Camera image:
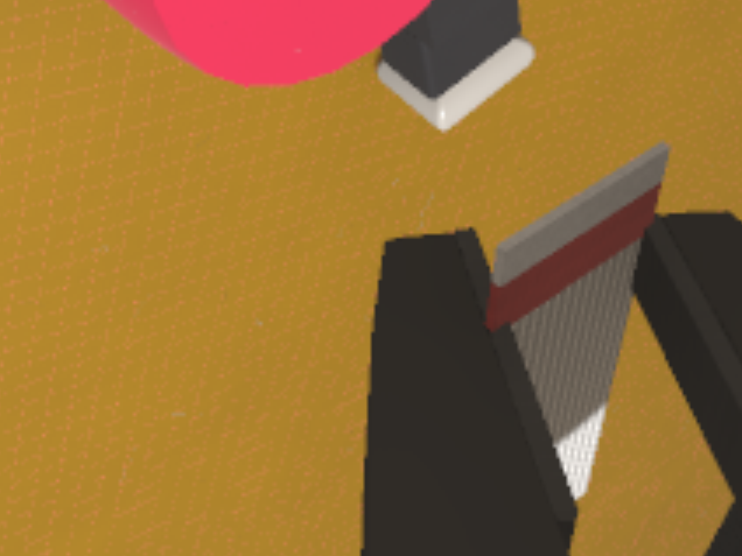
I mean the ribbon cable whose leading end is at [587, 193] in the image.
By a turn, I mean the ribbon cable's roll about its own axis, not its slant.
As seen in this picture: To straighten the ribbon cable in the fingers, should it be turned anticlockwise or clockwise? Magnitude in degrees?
29 degrees clockwise
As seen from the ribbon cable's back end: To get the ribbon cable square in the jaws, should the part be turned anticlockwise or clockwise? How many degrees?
29 degrees anticlockwise
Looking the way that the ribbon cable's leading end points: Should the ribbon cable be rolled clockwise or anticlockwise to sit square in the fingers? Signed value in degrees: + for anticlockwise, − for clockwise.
29
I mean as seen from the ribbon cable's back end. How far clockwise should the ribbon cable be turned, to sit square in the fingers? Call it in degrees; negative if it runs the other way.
-29
